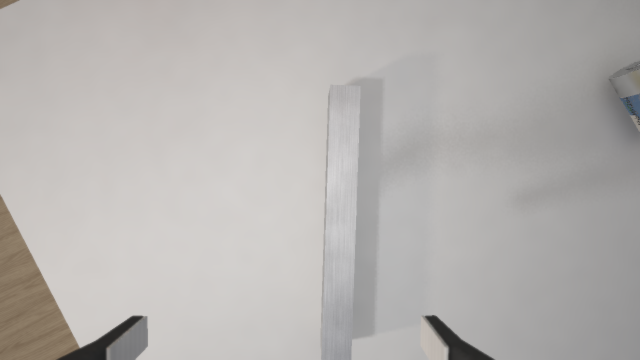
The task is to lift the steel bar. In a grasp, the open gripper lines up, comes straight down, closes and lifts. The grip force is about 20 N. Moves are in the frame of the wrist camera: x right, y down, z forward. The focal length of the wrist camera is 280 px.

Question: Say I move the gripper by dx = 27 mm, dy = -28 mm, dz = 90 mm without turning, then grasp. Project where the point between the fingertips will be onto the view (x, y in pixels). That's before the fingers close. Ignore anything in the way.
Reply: (338, 224)

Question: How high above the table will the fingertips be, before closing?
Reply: 33 mm

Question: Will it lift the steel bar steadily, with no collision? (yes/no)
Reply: no
